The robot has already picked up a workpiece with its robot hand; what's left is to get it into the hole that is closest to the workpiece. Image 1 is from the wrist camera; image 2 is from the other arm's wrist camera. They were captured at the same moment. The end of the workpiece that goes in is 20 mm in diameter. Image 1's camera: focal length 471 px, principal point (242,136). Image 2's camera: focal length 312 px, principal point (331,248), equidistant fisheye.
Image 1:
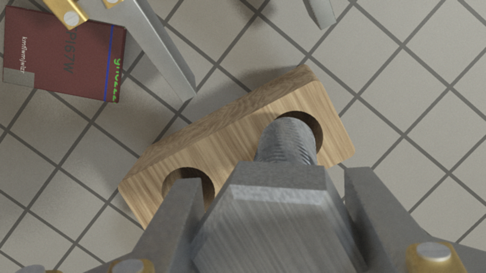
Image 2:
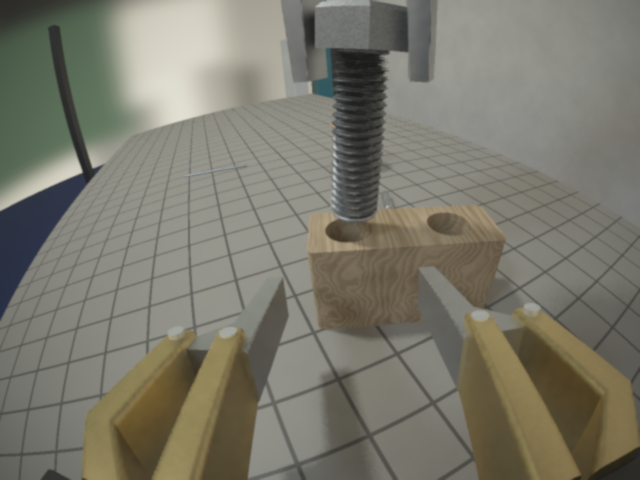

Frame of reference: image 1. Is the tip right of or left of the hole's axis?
Left
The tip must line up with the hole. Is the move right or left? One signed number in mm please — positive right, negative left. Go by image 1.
3.1
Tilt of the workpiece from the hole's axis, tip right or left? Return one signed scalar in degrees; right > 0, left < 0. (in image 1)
5
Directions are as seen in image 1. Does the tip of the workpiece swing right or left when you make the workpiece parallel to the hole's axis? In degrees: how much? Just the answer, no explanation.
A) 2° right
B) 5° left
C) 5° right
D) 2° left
B
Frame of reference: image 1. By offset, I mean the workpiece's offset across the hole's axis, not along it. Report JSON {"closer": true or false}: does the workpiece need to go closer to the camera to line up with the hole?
{"closer": false}
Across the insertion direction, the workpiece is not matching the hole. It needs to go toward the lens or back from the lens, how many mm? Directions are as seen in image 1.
Back from the lens, 2.0 mm.
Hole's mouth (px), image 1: (295,137)
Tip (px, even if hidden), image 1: (287,142)
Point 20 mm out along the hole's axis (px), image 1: (299,154)
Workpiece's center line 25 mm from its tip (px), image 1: (284,166)
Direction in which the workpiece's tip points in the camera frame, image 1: [0.12, -0.28, 0.95]
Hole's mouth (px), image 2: (348,229)
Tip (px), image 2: (353,211)
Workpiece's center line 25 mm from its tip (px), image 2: (357,155)
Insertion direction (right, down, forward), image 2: [0.07, 0.81, 0.58]
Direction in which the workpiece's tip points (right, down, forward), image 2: [-0.01, 0.80, 0.61]
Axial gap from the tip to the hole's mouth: 10.6 mm
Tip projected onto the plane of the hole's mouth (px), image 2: (354,232)
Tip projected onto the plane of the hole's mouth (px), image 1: (285,134)
